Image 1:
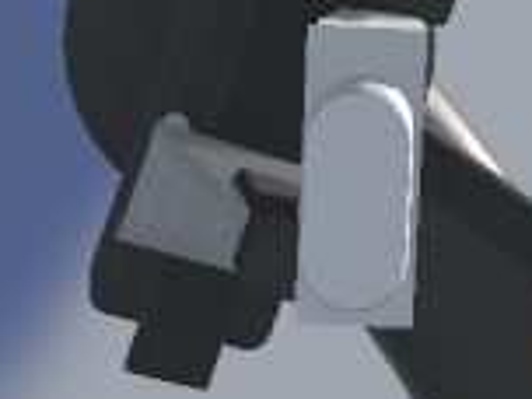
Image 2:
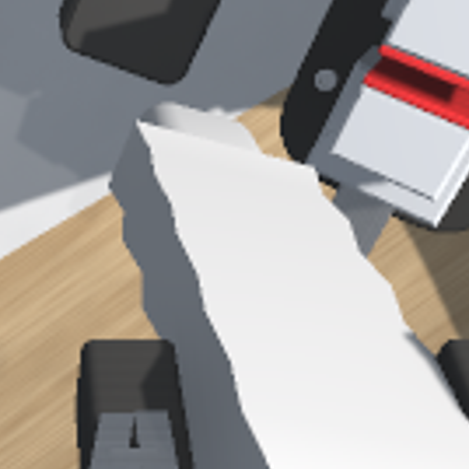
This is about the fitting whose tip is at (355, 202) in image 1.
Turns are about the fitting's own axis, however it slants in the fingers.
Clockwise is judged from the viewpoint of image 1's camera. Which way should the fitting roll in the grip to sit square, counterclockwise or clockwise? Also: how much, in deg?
clockwise, 17°
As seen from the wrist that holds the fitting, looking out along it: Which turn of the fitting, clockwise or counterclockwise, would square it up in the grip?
counterclockwise
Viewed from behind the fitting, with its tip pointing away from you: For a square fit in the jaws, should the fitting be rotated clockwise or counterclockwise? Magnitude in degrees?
counterclockwise, 17°
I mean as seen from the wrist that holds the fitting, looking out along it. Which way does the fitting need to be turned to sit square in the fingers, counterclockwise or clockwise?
counterclockwise
